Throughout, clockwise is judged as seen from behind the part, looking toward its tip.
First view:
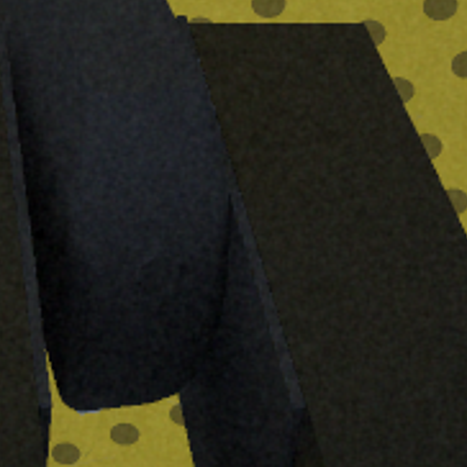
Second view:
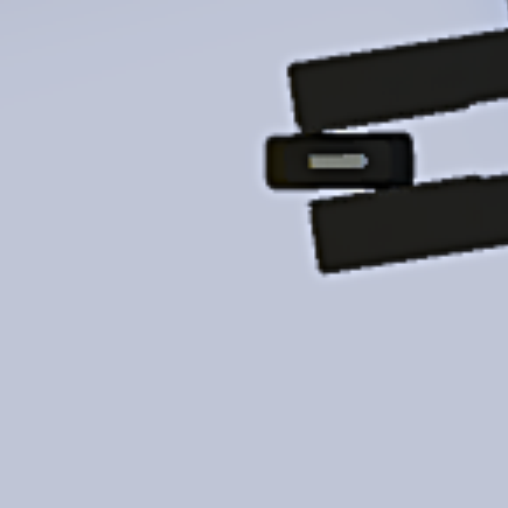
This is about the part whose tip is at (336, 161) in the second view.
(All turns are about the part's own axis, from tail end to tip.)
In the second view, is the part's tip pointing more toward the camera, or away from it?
Toward
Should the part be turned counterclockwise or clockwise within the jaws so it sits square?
Clockwise
